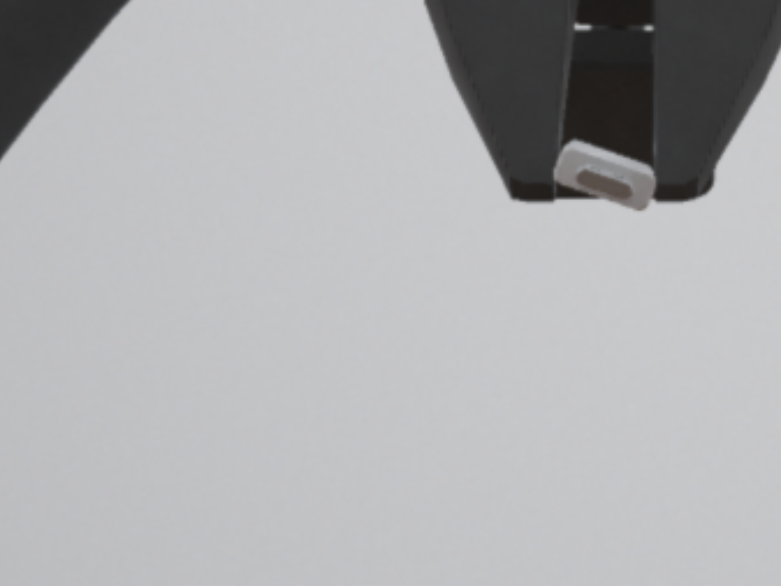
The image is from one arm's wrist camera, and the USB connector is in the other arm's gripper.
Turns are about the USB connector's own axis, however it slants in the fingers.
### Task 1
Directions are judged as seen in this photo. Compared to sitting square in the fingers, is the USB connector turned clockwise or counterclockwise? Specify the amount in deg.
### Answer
19° clockwise

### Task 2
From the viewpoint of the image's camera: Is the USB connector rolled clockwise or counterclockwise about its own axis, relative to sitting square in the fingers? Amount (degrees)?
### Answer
19° clockwise

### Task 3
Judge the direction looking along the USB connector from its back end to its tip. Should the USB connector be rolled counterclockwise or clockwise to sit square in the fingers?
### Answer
Clockwise
